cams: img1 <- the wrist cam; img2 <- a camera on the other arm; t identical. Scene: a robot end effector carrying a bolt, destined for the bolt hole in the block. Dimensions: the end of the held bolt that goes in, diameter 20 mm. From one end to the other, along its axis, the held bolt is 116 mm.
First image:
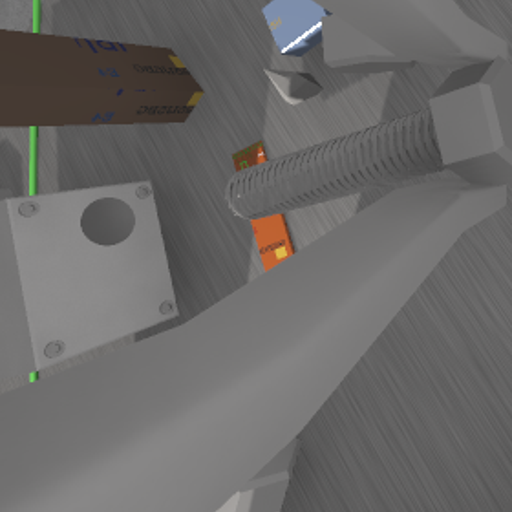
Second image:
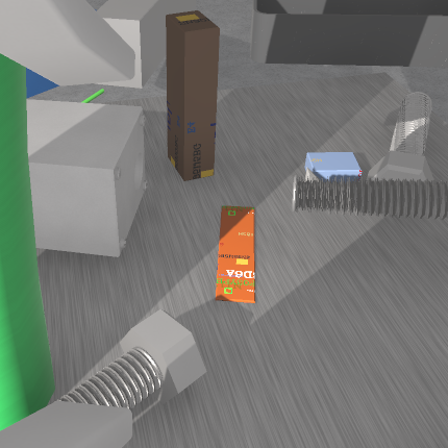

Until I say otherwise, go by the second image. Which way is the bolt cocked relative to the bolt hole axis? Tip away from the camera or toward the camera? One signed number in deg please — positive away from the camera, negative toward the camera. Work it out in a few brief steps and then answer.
If it were straight, the bolt would be seen about 93° from end-on
It's seen about 88° from end-on
Its tail end leans 93 - 88 = 5° toward the camera, so its tip points away from the camera
Answer: 5
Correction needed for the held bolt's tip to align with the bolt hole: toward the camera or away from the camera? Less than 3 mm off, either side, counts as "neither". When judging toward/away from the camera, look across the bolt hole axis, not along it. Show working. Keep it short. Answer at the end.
The second image: tip at [293, 193], bolt hole at [138, 171]
The first image: tip at [249, 194], bolt hole at [109, 221]
Let g be the gap along the axis, d the offset away from the second image's camera, and s the offset downward in the second image
s ≈ 4.4 mm
In the second image it looks 80.9 mm out along the axis: 0.98 g + 0.2 d = 80.9
In the first image it looks 8.7 mm across the axis (down is positive): -0.72 d + 0.69 s = 8.7
Solving: g = 84.2 mm, d = -7.9 mm
Answer: away
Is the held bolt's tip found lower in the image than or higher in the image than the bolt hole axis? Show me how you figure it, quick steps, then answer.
Tip at [293, 193], bolt hole at [138, 171]
Gap along the axis ≈ 84.3 mm
Pushed straight in, it lands at [135, 179]
Its miss has a component of 8.1 px down in the image
Scale that way ≈ 1.82 px/mm
Offset = 8.1 / 1.82 = 4.5 mm
Answer: lower
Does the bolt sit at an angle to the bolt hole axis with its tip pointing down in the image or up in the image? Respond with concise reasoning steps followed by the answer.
Tip at [293, 193]
50 mm back along its center line: [396, 197]
If it were straight, that would be at [395, 202]
The difference has a component of 4.7 px up in the image
At about 2.01 px/mm, that's 4.7 / 2.01 = 2.3 mm
Its tail end leans asin(2.3 / 50) = 3° that way, so its tip points down in the image
Answer: down
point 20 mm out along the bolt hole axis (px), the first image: [137, 210]
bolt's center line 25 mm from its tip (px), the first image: [294, 181]
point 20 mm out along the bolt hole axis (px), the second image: [174, 174]
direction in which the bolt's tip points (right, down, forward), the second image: [-0.96, -0.06, 0.27]
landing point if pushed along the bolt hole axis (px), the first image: [111, 241]
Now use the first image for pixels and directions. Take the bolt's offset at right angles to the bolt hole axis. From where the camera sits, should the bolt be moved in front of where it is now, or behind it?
behind
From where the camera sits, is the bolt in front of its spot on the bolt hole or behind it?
in front
